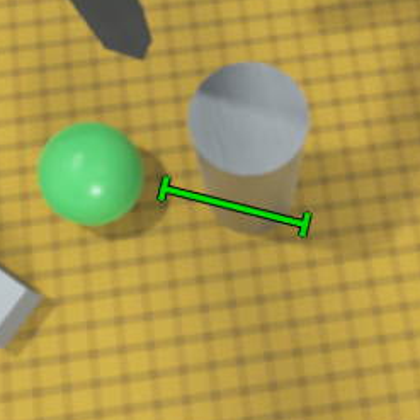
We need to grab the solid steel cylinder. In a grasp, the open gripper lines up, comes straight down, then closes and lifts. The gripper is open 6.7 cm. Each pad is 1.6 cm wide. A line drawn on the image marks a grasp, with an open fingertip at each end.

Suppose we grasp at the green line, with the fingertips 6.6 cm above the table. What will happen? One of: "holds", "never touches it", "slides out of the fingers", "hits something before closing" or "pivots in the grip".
slides out of the fingers
